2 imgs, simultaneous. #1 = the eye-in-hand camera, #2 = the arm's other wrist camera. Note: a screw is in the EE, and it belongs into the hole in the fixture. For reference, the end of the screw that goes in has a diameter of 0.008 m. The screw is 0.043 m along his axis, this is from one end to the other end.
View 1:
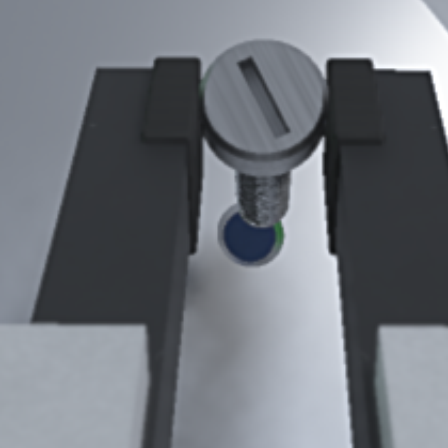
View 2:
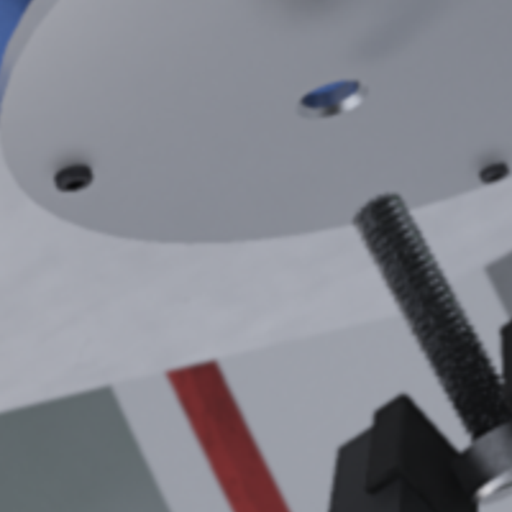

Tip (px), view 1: (262, 202)
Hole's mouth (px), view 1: (250, 233)
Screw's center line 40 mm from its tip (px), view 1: (263, 106)
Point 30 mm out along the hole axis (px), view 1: (287, 176)
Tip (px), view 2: (376, 207)
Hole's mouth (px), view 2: (332, 99)
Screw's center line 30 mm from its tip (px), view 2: (477, 392)
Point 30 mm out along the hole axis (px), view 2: (394, 290)
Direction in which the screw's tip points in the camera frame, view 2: [-0.48, -0.84, 0.25]
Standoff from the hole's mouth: 18.0 mm
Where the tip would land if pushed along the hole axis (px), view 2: (339, 95)
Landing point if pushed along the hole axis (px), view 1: (242, 234)
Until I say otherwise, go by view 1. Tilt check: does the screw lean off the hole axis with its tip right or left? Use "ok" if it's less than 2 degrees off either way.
Right
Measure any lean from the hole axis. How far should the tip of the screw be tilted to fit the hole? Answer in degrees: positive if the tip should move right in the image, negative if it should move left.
-10°
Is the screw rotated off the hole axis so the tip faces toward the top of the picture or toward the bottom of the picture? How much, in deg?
Up, 1 degree
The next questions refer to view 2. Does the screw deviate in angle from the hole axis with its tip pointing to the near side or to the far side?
Far side
